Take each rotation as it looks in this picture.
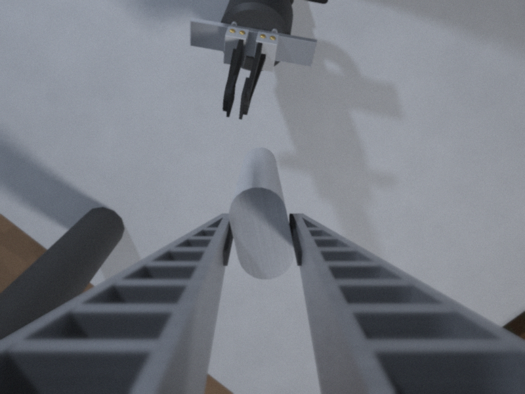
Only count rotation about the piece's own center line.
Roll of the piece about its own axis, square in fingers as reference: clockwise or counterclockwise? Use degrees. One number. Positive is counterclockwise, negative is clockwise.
+11

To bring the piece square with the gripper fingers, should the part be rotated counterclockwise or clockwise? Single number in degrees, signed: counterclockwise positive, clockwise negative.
-11
